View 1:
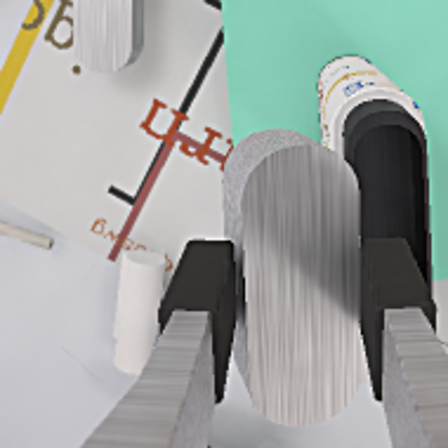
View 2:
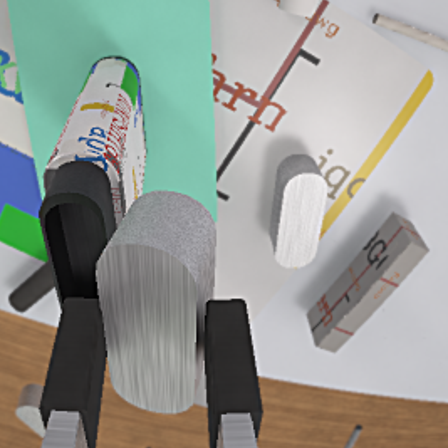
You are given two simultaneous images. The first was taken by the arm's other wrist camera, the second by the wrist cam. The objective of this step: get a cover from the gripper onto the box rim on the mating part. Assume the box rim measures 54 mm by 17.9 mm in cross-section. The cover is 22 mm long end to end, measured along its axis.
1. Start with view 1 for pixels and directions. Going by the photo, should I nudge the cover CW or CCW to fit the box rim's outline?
Nudge it 3.1° CCW.
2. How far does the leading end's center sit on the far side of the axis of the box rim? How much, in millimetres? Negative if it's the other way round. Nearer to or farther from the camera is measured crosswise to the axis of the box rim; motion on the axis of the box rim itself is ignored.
0
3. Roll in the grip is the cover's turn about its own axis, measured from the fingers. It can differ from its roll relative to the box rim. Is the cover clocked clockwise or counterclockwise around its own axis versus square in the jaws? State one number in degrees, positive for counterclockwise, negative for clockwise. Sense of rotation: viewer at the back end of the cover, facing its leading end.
0.8
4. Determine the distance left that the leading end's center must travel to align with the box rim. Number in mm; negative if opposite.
-26
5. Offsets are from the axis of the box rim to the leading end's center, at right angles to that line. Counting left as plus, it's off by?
26 mm
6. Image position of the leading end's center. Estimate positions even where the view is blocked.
(277, 261)
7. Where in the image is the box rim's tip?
(391, 225)
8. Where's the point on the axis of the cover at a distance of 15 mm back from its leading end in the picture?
(295, 284)
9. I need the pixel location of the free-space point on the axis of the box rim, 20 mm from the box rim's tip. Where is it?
(404, 255)
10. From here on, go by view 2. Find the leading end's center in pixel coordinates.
(172, 284)
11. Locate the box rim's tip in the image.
(81, 272)
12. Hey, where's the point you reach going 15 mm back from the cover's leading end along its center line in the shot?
(156, 323)
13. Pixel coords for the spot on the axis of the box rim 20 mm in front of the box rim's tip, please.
(71, 321)
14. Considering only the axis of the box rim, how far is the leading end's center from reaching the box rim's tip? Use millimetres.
10 mm
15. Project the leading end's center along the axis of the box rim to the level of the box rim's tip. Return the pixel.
(172, 261)
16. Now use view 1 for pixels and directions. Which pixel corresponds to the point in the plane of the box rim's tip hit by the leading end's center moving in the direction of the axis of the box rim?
(278, 246)
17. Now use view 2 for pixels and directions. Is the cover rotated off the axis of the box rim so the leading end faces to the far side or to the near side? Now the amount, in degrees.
3.6° to the near side
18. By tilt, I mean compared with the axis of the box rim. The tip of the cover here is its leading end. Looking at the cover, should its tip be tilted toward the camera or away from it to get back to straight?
away
